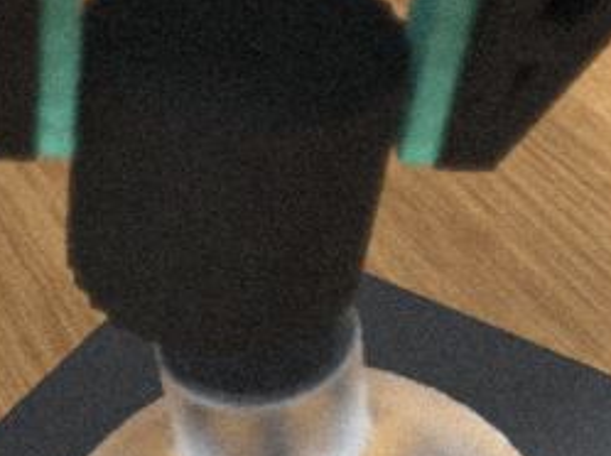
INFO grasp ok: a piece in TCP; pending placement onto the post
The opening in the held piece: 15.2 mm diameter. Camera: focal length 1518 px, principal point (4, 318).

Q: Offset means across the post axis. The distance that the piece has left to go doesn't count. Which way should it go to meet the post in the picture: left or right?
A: Right
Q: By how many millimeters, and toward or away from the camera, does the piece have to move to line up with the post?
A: 2 mm toward the camera.
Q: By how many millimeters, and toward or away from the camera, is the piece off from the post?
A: 2 mm away from the camera.
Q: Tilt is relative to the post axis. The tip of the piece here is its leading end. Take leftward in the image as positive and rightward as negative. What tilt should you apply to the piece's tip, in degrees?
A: -13.3°
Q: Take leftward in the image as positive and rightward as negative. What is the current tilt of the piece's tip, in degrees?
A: 13.3°
